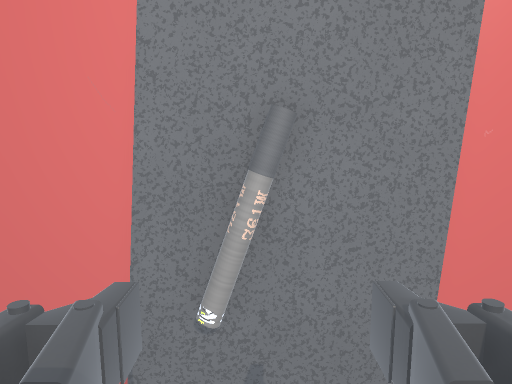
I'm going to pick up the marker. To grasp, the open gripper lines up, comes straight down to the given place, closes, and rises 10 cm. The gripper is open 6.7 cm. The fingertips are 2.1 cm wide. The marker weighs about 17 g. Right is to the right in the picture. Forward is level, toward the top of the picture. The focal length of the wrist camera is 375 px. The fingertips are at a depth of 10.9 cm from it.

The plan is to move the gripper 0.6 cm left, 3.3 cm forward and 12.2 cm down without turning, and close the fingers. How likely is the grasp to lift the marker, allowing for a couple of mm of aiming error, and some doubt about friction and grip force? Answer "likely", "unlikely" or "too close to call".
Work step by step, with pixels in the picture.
Open fingertips: [189, 165] and [300, 165]
Their height above the table: 0.7 cm
Way in: clear.
The fingers overlap it by 0.9 cm from their tips.
Width at the pads: 2.1 cm
Once gripped, the pads press on it head-on.
Weight: about 17 g
Center of mass: [244, 219], 3.3 cm horizontally from the middle of where it's gripped
The pads can hold that.
Answer: likely

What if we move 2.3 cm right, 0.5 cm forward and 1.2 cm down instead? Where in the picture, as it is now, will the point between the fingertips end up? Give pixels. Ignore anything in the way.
[326, 282]

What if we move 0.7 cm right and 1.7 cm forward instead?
[279, 260]

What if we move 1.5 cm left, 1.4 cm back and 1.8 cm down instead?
[211, 327]
